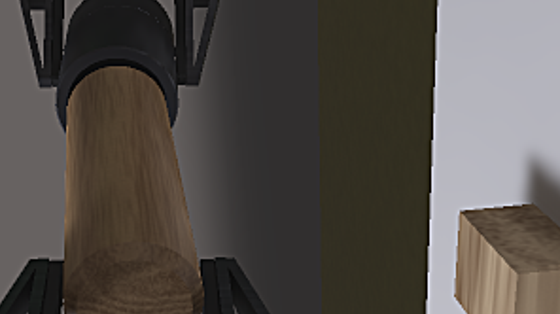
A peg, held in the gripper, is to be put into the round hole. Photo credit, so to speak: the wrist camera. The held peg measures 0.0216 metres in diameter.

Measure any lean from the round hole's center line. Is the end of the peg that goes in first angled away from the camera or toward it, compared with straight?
away
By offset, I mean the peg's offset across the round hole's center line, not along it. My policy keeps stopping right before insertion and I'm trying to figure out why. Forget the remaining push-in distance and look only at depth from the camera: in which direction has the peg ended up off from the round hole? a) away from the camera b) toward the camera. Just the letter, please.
b
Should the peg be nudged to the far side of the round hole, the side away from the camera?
Yes
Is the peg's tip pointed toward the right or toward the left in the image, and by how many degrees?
Toward the left, 3.2°
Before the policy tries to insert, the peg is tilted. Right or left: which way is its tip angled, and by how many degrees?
Left, 3.2 degrees
